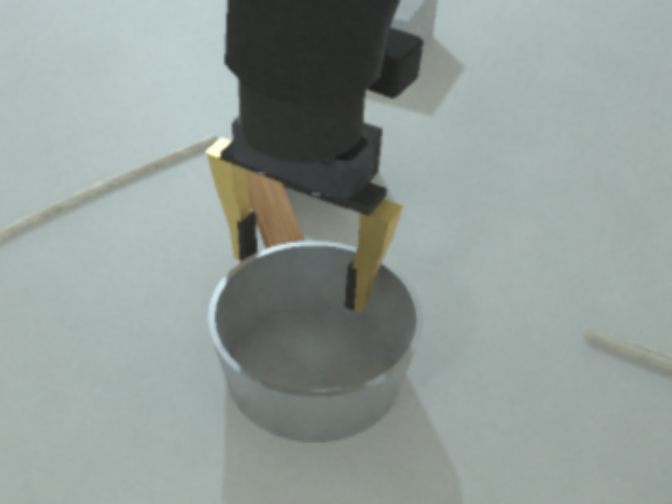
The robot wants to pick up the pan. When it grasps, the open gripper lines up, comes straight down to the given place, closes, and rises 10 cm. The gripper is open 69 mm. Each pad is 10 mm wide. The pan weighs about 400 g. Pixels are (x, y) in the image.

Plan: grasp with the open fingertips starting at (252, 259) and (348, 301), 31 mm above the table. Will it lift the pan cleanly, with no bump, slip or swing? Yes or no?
No
